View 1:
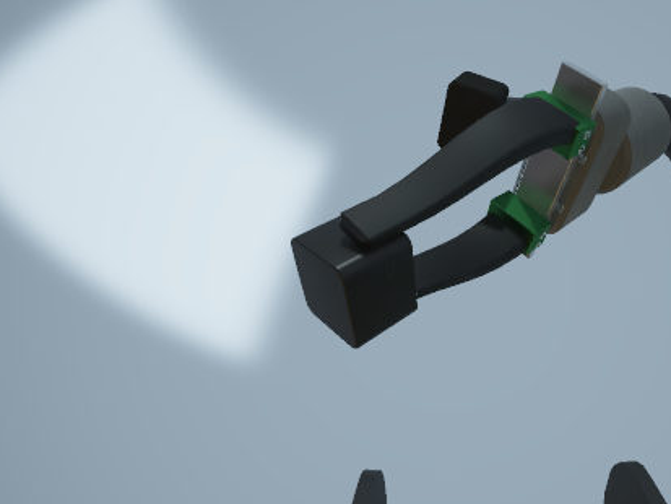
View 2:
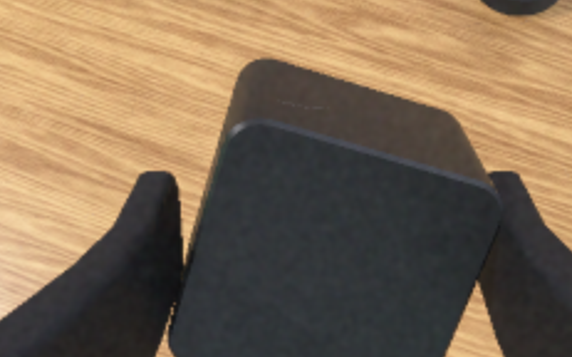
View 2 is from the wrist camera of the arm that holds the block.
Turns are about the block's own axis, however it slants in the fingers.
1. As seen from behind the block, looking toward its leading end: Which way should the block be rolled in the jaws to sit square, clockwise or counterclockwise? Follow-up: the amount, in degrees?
counterclockwise, 18°
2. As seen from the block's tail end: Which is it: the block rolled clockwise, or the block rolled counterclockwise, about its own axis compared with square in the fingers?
clockwise
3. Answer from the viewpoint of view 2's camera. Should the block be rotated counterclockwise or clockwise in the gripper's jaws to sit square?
counterclockwise
